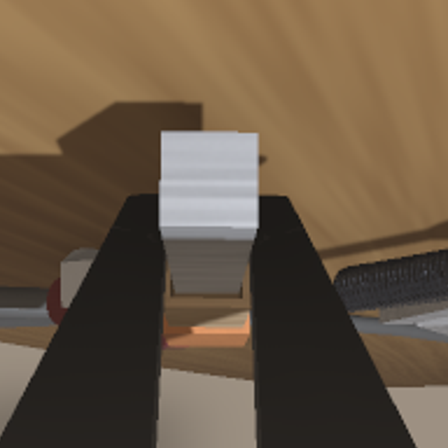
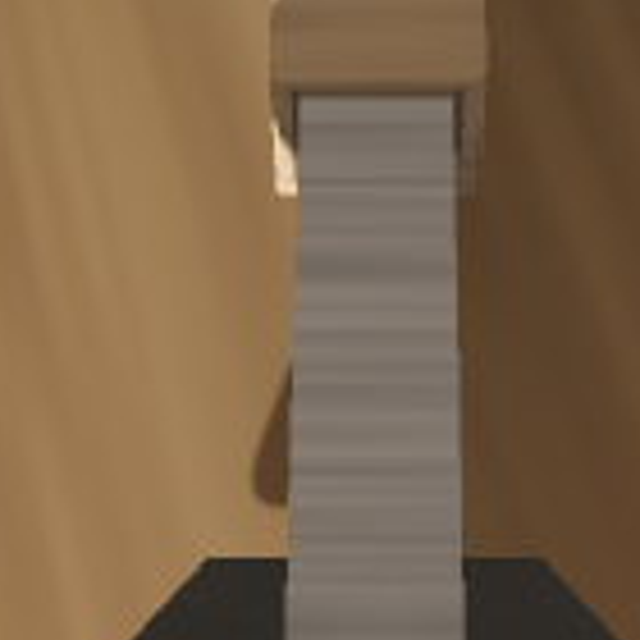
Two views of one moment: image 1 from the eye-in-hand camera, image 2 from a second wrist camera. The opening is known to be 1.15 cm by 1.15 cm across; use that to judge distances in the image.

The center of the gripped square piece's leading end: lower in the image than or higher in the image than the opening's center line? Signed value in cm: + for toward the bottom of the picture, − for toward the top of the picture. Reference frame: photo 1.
-0.01
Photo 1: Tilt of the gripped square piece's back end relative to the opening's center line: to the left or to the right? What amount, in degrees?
Right, 0.1°
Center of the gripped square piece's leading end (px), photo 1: (207, 261)
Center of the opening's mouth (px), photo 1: (206, 262)
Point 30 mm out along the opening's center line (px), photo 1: (206, 227)
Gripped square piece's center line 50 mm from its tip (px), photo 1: (208, 193)
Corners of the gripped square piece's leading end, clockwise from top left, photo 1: (175, 229), (239, 230), (239, 292), (175, 292)
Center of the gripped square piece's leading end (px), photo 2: (376, 142)
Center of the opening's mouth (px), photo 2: (377, 139)
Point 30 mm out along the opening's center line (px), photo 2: (378, 545)
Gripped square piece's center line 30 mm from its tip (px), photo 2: (375, 548)
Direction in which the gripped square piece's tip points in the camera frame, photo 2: [0.00, -0.83, 0.55]
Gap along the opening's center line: 0.02 cm
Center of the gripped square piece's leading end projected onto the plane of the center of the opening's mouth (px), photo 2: (376, 140)
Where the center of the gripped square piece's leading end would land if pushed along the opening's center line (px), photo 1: (207, 261)
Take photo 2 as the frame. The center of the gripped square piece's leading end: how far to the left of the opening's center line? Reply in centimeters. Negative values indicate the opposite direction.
0.01
